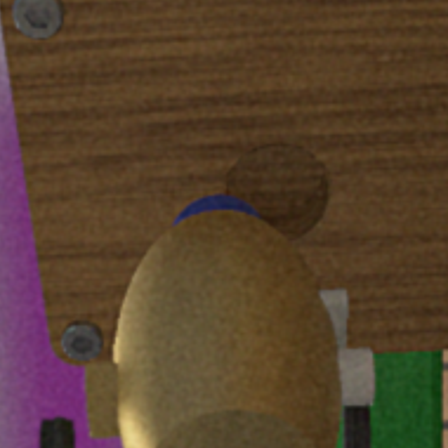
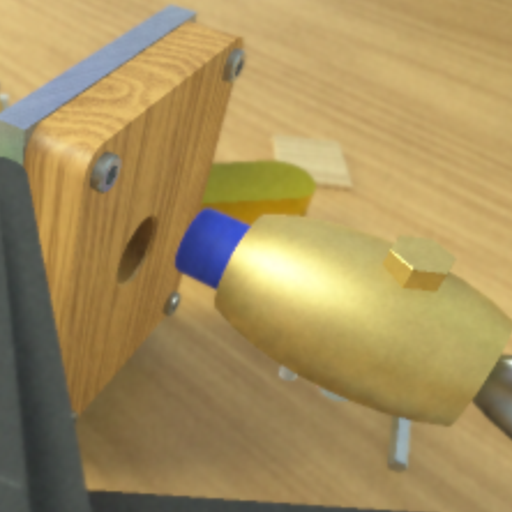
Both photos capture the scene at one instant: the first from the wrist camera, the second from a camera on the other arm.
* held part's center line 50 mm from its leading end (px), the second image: (461, 366)
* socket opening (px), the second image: (137, 252)
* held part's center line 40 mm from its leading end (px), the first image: (229, 408)
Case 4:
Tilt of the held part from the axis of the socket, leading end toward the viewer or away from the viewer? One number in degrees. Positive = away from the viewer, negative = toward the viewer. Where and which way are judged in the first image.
-2
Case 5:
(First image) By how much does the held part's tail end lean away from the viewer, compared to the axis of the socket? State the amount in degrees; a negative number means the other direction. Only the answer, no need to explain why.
2
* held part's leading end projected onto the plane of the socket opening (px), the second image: (143, 218)
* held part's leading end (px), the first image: (218, 236)
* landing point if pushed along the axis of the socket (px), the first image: (216, 202)
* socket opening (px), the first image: (277, 198)
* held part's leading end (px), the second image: (192, 239)
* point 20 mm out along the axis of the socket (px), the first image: (285, 264)
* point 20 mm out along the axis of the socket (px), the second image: (225, 292)
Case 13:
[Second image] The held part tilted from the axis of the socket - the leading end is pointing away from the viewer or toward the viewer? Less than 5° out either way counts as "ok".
ok
